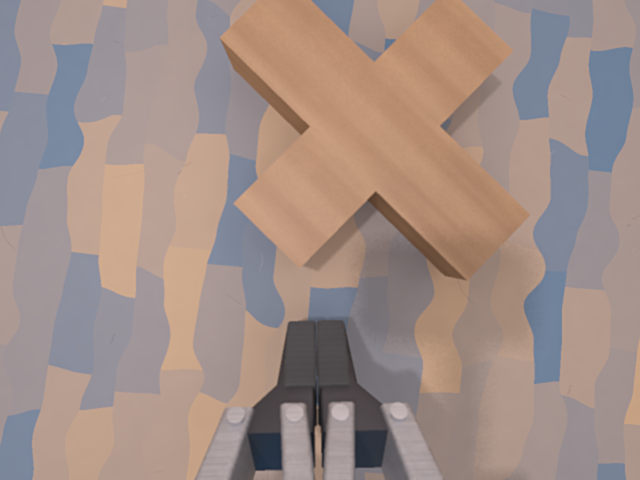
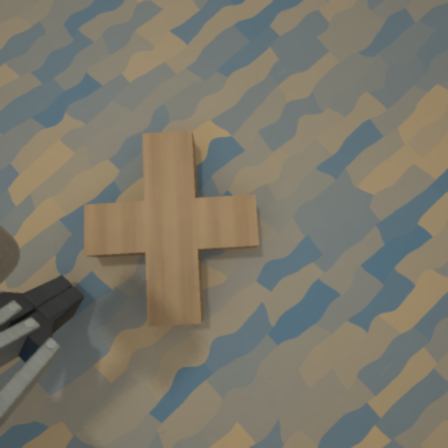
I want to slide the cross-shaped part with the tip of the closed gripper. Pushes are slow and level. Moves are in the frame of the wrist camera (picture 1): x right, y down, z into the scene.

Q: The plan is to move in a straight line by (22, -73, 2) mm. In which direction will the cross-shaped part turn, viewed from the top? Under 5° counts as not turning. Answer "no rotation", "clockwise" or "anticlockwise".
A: no rotation

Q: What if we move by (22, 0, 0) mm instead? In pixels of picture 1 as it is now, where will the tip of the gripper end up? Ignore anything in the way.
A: (377, 342)
